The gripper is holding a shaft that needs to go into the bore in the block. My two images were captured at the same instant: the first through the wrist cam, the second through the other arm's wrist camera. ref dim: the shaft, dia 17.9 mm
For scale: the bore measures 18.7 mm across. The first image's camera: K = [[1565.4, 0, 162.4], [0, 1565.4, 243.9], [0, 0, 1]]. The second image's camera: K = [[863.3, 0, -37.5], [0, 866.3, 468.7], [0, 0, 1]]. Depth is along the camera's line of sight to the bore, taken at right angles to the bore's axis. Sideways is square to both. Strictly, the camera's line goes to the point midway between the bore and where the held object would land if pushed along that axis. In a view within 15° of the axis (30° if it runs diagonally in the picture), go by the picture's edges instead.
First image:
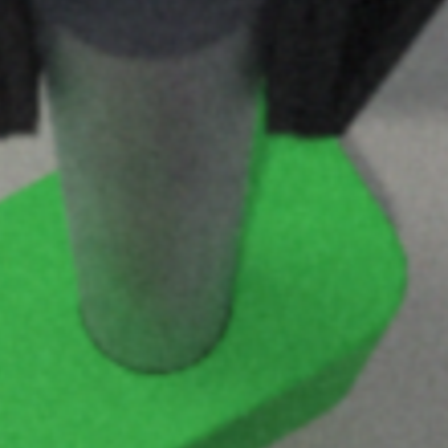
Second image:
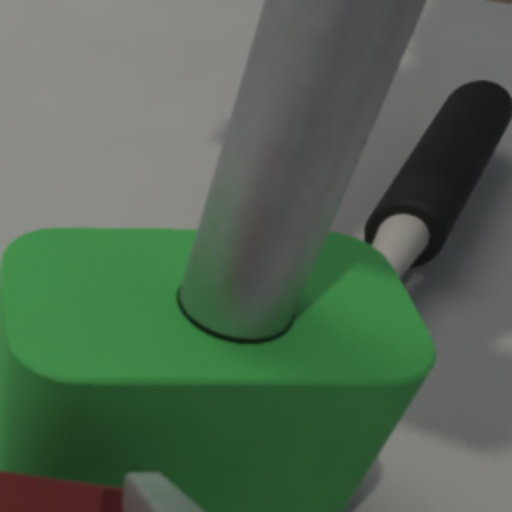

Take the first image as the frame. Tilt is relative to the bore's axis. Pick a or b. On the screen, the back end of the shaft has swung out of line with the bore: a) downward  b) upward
b
